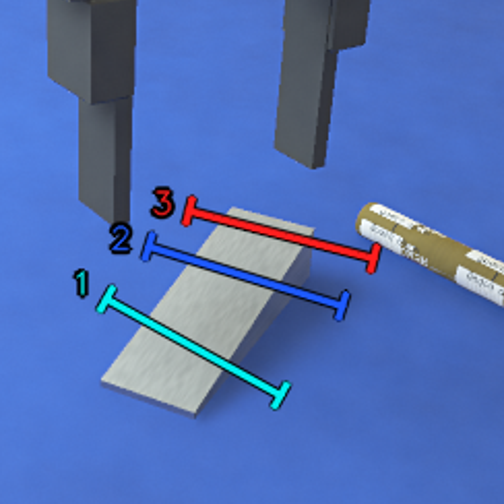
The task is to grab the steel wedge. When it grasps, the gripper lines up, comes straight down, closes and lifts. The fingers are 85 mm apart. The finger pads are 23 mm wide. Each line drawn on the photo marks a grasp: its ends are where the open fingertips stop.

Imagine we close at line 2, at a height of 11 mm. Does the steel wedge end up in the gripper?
Yes
